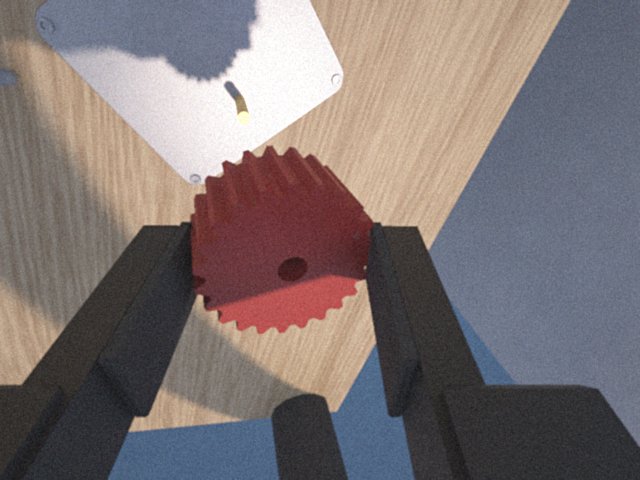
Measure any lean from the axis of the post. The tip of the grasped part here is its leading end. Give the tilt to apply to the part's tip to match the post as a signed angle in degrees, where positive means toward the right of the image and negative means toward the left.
+5°

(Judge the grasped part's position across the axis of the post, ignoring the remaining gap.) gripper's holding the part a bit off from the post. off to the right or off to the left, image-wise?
to the right

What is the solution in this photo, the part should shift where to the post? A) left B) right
A

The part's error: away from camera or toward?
Toward the camera.
